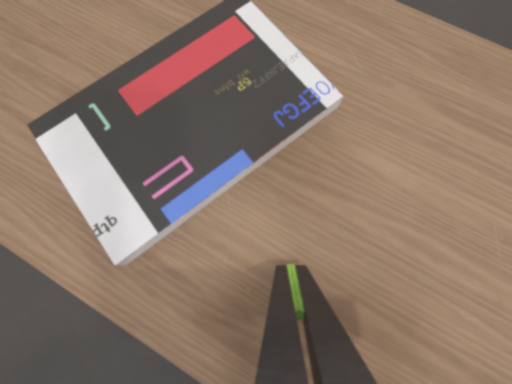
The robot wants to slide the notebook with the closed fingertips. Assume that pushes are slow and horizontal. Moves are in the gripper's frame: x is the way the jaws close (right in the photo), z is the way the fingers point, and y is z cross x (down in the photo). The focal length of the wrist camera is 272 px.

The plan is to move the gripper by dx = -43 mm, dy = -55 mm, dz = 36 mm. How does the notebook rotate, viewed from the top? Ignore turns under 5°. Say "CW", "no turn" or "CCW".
no turn
